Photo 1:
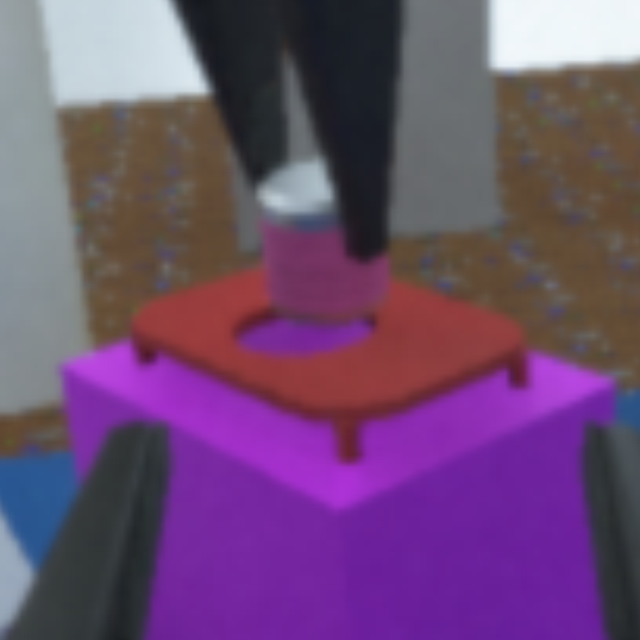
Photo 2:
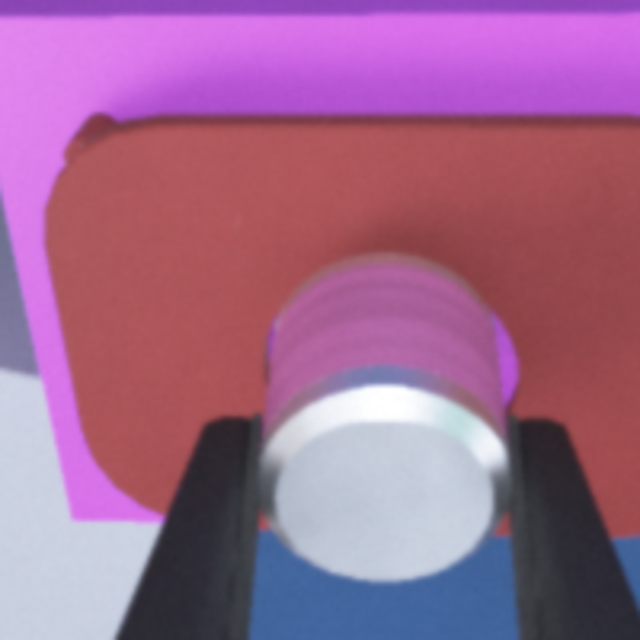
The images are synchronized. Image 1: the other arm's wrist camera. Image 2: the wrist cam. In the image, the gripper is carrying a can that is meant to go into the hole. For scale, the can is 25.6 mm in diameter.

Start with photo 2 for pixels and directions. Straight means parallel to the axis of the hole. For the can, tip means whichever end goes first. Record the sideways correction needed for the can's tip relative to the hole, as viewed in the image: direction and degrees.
Right, 6°

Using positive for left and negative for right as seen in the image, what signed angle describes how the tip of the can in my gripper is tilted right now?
6°

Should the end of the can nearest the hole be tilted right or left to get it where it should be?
right

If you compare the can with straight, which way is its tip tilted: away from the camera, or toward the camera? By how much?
Toward the camera, 2 degrees

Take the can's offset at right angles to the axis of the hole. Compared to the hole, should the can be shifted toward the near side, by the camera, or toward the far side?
Toward the far side, 7 mm.

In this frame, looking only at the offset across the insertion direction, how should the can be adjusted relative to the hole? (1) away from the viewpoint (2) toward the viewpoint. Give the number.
1

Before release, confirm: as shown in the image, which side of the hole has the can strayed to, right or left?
Left
